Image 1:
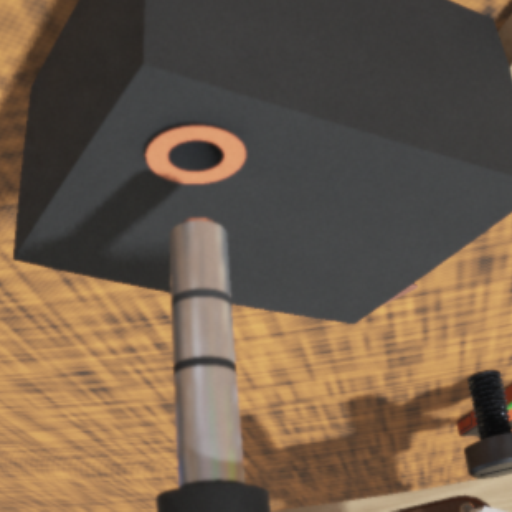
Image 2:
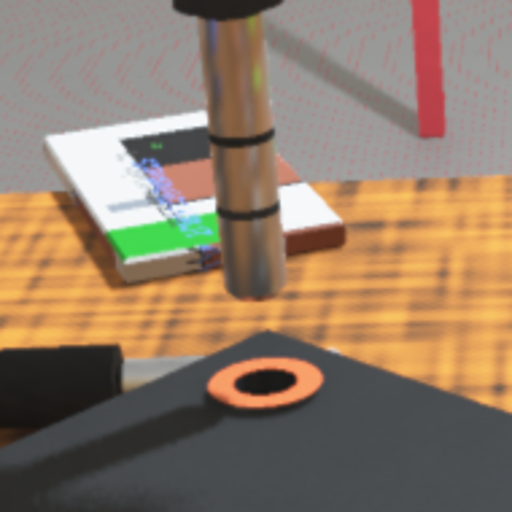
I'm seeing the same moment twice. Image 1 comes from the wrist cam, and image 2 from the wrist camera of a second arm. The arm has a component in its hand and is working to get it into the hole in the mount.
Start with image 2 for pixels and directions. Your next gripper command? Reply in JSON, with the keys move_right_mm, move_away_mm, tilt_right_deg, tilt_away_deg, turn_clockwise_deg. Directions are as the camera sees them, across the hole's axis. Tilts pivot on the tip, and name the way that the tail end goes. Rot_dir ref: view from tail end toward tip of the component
{"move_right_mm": 0.1, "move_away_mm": -0.1, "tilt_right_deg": 0, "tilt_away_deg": 0, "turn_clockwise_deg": 0}
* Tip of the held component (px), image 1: (197, 227)
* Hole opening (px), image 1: (195, 156)
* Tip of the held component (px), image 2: (256, 293)
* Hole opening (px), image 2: (265, 382)
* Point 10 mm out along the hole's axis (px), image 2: (257, 291)
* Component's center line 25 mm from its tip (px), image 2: (233, 52)
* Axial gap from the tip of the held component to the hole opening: 9.8 mm
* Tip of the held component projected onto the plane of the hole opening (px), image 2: (264, 381)
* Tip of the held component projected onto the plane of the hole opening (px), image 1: (195, 155)
